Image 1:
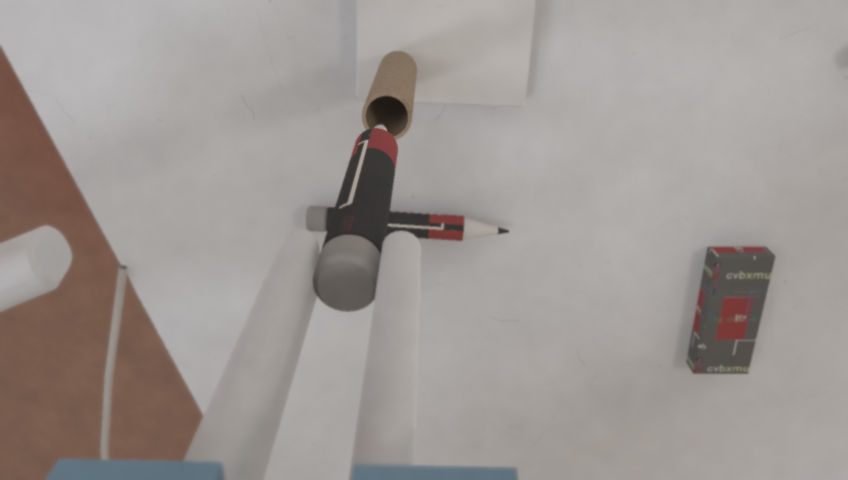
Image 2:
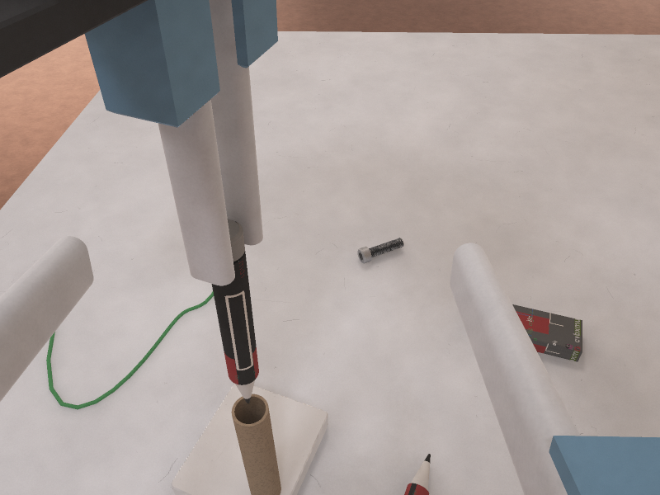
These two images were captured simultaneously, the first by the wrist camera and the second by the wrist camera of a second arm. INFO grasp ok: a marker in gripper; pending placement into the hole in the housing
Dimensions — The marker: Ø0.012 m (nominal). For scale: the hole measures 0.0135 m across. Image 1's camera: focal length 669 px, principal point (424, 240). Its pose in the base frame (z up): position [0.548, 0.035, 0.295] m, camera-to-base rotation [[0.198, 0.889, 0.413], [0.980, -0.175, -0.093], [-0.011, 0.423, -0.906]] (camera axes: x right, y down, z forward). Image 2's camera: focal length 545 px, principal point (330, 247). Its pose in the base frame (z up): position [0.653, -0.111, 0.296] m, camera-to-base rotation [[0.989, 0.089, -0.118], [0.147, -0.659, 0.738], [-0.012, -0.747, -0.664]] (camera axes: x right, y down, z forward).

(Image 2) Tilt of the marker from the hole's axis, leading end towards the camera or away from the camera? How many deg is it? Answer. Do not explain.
1.2° away
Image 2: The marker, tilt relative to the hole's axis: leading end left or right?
left
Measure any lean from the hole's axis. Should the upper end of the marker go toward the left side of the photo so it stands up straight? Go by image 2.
Yes
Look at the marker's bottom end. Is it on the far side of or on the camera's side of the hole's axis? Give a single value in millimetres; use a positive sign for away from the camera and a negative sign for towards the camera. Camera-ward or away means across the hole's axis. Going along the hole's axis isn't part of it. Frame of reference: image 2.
-1.2
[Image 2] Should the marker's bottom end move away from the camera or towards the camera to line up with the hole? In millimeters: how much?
1.2 mm away
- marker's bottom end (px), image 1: (381, 125)
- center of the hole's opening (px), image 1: (386, 116)
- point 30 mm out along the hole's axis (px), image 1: (380, 144)
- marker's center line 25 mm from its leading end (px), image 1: (375, 153)
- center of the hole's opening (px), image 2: (250, 409)
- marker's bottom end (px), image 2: (248, 402)
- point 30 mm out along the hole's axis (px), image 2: (241, 368)
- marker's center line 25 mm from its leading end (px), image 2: (242, 367)
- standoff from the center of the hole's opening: 7.8 mm
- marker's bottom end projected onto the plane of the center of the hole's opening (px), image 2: (250, 412)
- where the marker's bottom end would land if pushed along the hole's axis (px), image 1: (383, 118)
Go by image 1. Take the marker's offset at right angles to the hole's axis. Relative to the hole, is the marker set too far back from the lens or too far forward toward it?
Too far back from the lens, 0.8 mm.
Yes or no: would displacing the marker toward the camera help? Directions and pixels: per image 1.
Yes
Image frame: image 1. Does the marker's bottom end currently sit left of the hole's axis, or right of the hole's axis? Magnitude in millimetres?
1.0 mm left
